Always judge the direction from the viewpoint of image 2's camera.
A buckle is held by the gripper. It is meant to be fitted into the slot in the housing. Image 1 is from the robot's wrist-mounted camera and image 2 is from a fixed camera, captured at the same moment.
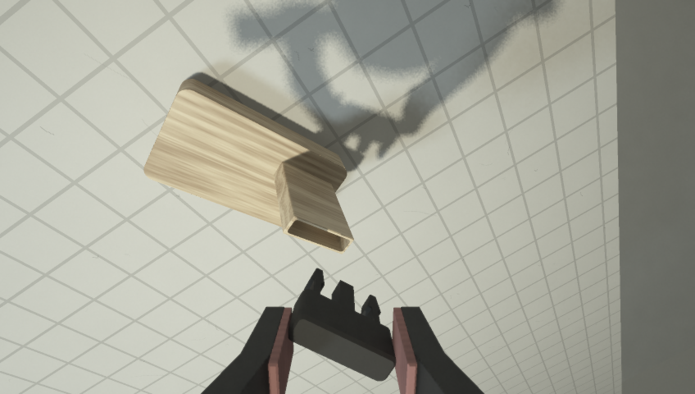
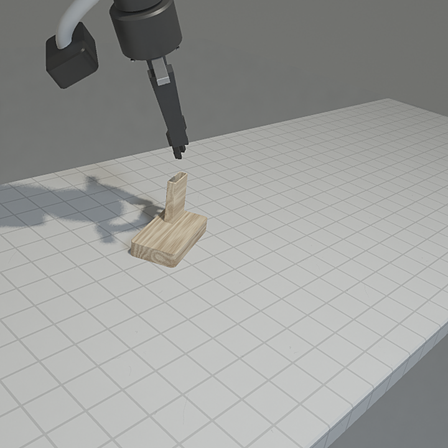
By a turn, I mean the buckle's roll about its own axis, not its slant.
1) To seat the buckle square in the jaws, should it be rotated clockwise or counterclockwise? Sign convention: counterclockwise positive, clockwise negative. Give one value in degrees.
29
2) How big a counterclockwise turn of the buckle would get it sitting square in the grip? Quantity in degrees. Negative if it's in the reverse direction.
29
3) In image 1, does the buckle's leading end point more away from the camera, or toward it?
away
